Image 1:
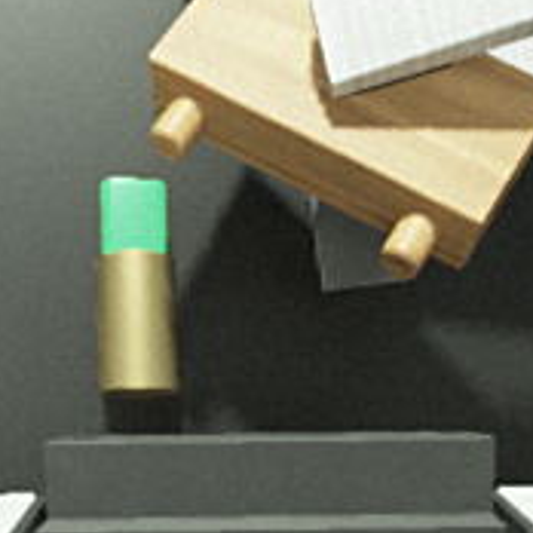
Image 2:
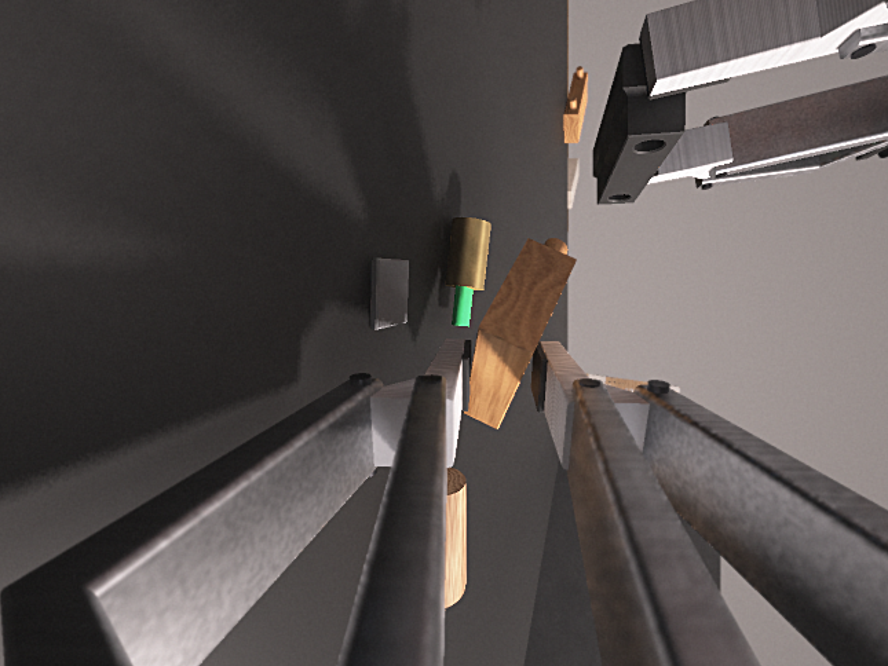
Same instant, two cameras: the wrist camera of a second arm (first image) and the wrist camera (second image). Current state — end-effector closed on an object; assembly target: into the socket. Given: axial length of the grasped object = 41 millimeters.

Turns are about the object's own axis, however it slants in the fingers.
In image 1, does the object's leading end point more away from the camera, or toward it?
Toward
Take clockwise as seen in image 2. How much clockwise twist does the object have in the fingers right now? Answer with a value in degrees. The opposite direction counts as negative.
+6
